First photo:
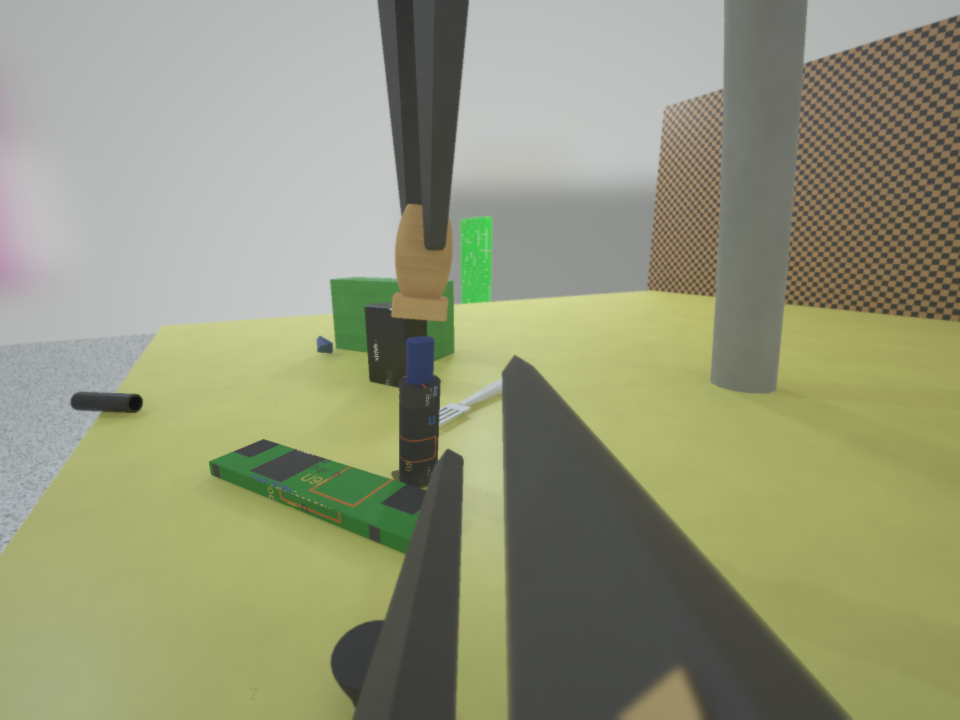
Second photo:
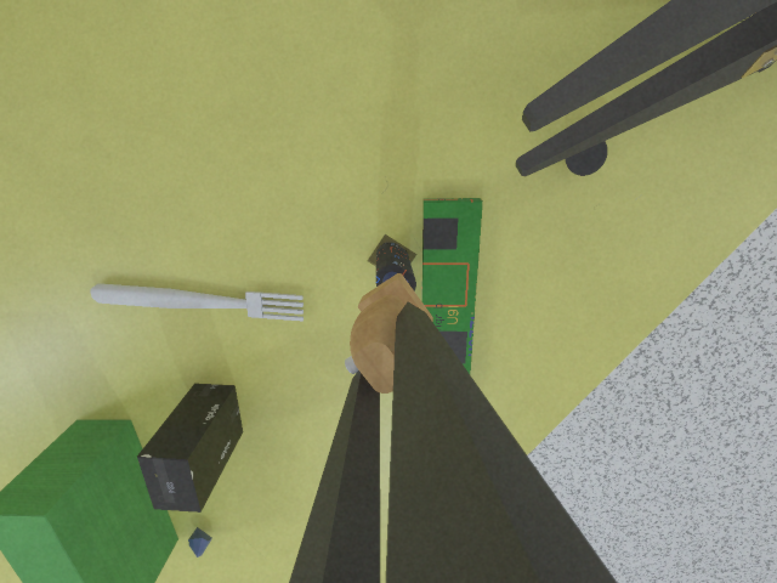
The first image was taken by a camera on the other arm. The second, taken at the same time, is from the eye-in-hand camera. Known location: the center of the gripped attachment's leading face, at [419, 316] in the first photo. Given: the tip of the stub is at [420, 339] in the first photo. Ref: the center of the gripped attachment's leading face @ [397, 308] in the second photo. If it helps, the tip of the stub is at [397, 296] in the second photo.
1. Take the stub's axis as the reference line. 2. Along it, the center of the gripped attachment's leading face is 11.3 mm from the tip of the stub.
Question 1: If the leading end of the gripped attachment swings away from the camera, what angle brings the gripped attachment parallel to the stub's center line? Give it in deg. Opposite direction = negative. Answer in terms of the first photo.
8
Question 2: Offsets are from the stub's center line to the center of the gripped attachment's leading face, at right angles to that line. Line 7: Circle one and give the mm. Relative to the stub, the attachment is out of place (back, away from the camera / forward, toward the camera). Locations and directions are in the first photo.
Back, away from the camera, 1.4 mm
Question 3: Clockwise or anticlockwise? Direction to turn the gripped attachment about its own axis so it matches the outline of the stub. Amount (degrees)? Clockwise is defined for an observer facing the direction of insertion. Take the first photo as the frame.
21° anticlockwise
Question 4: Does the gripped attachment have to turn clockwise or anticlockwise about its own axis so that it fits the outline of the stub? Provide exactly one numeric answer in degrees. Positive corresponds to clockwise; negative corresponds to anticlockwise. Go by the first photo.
-21
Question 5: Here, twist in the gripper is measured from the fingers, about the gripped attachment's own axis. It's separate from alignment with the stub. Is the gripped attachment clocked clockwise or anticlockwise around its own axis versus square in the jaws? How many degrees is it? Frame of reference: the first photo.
21° clockwise
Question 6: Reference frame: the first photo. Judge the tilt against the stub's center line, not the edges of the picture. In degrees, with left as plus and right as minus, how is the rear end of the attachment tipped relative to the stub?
-3°
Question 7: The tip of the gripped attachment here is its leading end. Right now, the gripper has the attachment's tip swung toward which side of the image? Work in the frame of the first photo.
Left
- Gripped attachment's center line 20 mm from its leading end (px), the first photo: [422, 273]
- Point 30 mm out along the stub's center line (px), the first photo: [421, 277]
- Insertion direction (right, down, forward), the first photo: [-0.07, 0.92, 0.37]
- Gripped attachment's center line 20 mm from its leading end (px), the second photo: [391, 328]
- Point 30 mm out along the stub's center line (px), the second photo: [401, 321]
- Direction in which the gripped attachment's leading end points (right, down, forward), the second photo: [0.12, -0.34, 0.93]
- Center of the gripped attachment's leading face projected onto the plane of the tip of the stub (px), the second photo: [396, 299]
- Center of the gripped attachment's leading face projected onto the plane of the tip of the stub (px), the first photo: [419, 338]
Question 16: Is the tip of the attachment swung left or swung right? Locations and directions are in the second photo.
It's swung right.
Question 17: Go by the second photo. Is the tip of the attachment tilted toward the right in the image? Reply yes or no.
yes
